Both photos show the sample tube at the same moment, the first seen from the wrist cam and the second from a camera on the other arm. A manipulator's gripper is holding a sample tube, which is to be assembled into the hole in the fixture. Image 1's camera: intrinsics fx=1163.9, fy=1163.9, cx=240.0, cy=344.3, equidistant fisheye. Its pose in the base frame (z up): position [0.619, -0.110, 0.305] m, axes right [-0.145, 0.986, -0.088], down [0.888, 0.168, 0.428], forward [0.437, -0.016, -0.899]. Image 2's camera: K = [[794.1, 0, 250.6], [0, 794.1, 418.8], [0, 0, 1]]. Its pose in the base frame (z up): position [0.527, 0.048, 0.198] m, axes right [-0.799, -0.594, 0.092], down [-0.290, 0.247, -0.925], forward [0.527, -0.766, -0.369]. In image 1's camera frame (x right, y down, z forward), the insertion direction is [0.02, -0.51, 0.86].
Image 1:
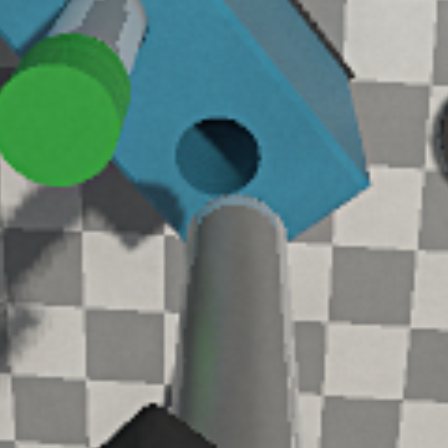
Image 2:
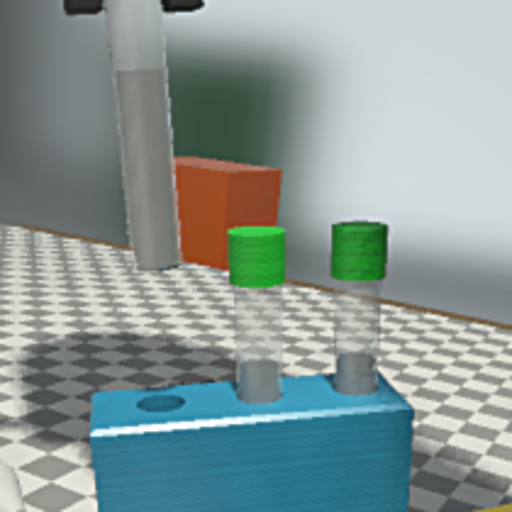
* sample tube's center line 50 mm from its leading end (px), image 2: (139, 71)
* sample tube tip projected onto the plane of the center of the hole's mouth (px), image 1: (240, 130)
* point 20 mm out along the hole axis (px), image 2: (156, 340)
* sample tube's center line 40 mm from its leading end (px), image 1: (235, 400)

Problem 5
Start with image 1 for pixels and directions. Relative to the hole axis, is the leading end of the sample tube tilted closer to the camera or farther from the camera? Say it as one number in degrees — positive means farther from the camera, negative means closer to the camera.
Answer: -1
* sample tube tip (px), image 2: (157, 267)
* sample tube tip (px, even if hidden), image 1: (236, 237)

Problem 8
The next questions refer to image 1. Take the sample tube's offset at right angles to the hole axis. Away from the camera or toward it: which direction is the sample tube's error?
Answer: Toward the camera.

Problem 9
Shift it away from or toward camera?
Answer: Away
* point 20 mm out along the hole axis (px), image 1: (213, 203)
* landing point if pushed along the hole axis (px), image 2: (167, 410)
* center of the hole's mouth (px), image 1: (217, 157)
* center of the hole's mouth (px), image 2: (160, 403)
